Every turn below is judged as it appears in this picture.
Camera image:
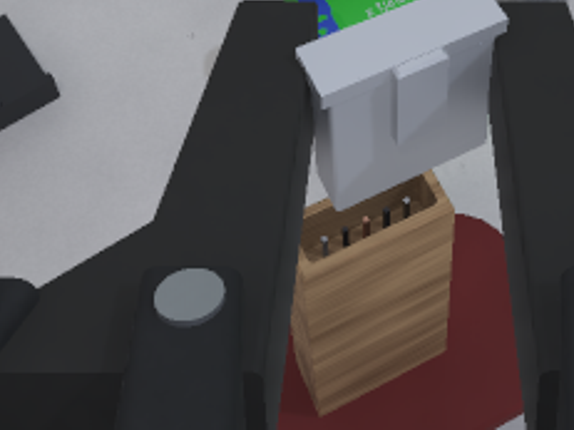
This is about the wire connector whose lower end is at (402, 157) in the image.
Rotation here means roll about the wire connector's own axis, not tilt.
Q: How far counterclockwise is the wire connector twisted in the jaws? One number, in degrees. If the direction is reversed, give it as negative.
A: 27
